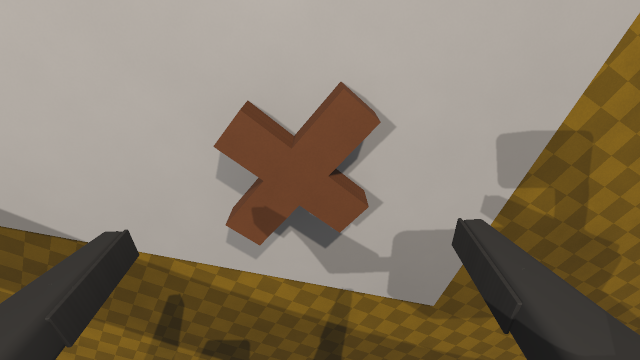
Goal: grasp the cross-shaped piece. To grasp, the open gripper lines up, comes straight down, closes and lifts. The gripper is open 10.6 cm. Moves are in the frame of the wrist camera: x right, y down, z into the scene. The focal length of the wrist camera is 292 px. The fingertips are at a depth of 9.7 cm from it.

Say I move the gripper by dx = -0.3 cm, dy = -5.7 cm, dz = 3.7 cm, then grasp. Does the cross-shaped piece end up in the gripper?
No.

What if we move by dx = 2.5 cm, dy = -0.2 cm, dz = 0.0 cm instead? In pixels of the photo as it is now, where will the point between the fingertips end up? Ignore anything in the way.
(368, 230)

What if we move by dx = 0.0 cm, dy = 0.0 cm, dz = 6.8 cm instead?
(304, 213)

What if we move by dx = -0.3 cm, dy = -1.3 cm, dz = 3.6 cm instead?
(293, 193)

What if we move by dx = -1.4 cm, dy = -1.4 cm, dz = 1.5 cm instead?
(260, 192)
